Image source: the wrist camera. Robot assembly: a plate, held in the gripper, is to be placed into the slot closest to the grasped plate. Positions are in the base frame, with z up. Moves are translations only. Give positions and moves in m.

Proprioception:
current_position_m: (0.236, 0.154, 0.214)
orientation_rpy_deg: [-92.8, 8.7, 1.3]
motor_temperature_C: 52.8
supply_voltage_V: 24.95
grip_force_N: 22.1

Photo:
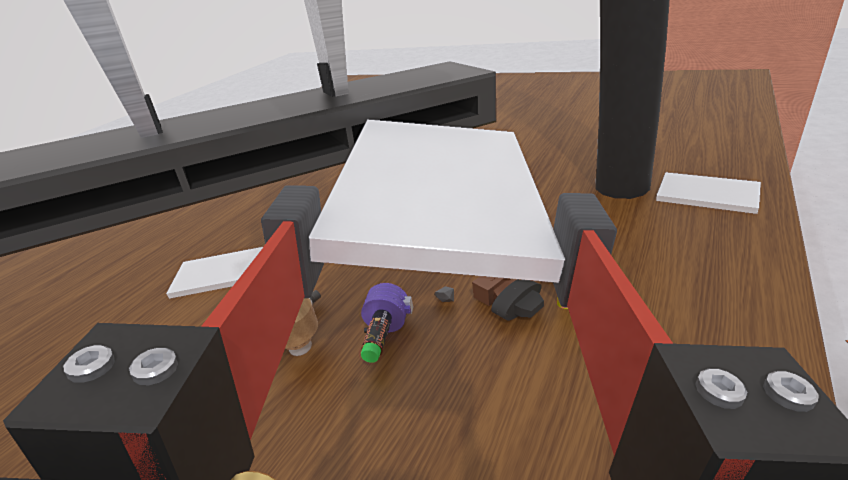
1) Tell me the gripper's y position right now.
0.154 m
